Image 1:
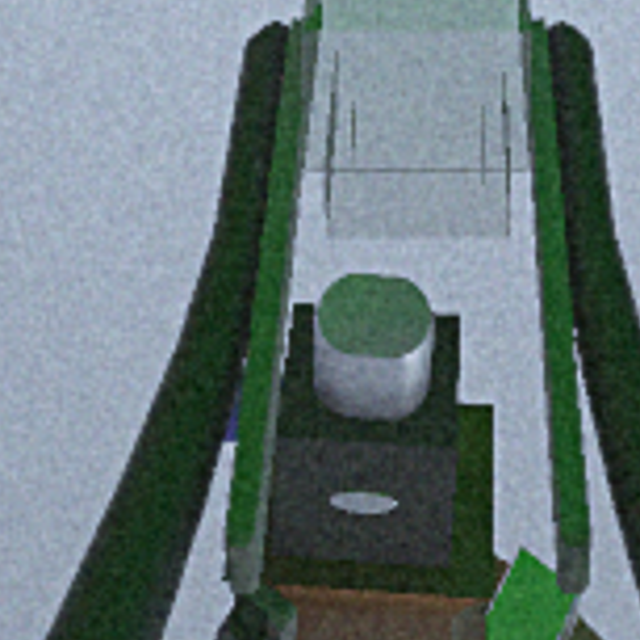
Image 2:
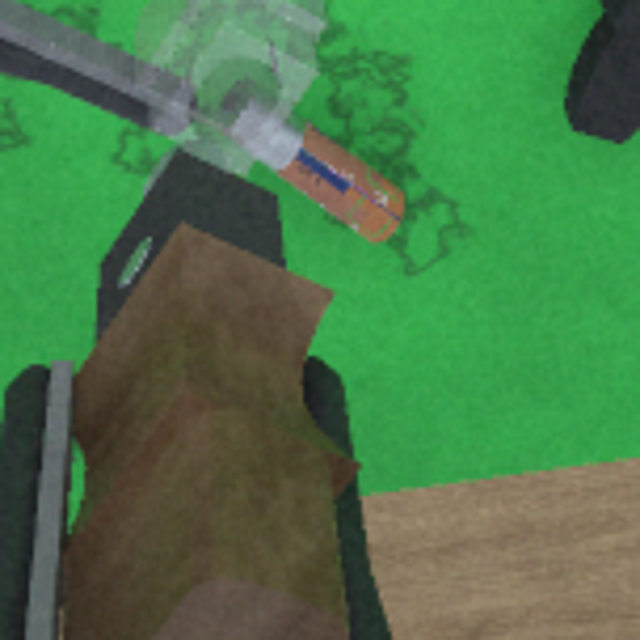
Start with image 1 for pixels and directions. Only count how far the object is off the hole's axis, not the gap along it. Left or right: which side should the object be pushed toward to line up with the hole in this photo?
right
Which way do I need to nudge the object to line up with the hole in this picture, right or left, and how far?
Right, 4.2 mm
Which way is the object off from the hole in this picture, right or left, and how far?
Left, 4.2 mm
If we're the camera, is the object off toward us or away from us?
toward us
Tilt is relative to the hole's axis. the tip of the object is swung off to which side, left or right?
right
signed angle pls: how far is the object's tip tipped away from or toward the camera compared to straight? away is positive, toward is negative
-2°
